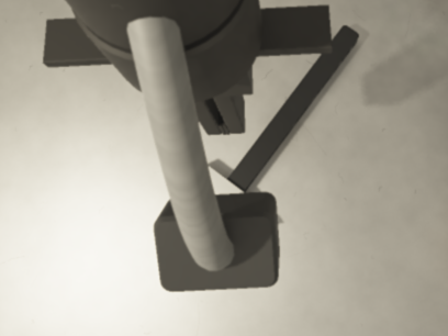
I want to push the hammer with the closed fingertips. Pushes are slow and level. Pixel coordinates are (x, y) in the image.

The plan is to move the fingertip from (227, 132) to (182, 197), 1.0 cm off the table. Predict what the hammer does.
It slides, and turns counterclockwise by about 50° (seen from above).
